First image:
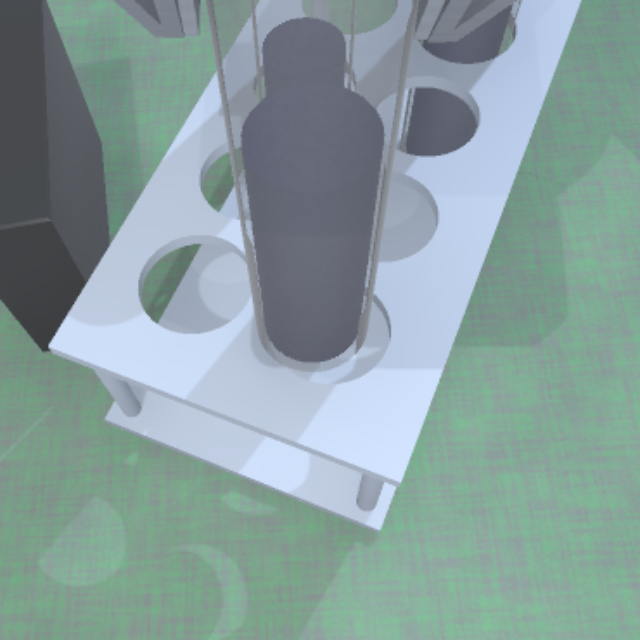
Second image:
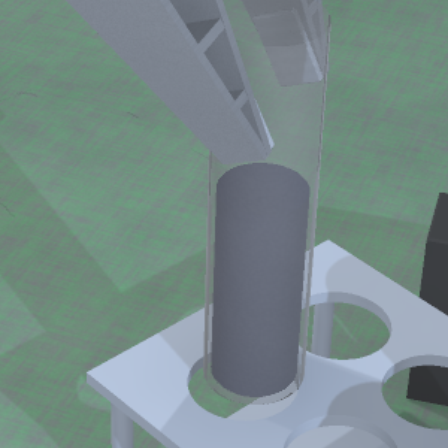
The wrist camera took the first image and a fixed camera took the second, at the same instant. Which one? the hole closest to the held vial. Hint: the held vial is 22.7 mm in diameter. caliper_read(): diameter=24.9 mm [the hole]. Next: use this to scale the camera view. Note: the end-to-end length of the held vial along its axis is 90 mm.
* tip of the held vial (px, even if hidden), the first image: [312, 324]
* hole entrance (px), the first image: [329, 328]
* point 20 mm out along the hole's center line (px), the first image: [332, 272]
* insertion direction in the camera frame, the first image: [0.06, 0.38, 0.92]
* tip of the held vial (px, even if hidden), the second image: [253, 373]
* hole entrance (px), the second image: [243, 382]
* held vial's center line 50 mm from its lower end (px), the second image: [263, 190]
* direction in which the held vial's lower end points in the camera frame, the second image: [-0.06, 0.81, 0.58]
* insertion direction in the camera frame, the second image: [-0.06, 0.81, 0.58]
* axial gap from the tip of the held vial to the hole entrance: 0.2 mm
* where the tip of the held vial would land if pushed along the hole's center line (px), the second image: [253, 374]
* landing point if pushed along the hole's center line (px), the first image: [312, 324]
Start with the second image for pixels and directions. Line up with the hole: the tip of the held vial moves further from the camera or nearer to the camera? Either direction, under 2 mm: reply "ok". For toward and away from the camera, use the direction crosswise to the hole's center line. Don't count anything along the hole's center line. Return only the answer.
nearer
